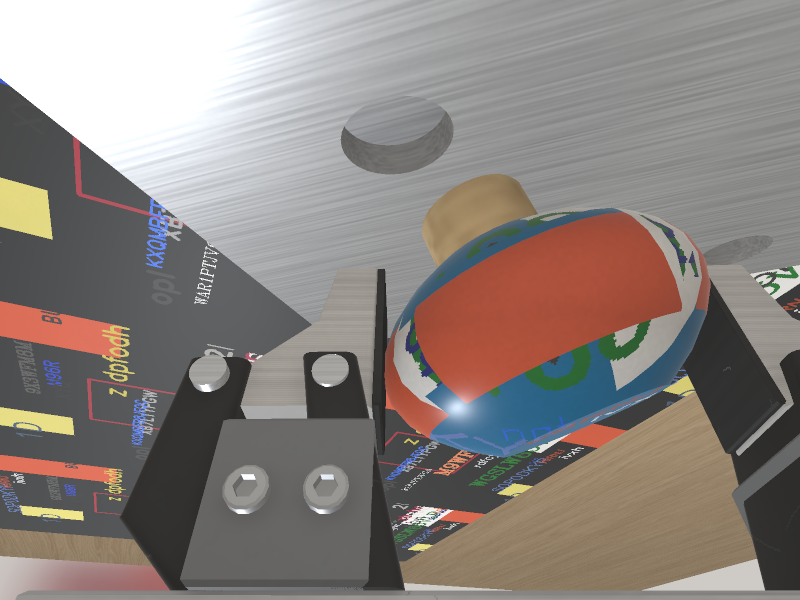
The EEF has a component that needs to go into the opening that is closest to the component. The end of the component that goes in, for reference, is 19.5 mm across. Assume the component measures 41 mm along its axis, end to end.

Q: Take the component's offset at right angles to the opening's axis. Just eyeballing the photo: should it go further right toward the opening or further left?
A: It should go further left.
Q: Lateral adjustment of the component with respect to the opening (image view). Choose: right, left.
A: Left
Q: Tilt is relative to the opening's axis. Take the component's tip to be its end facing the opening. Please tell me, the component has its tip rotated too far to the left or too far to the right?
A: Too far to the left.
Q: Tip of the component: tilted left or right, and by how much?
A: Left by 15°
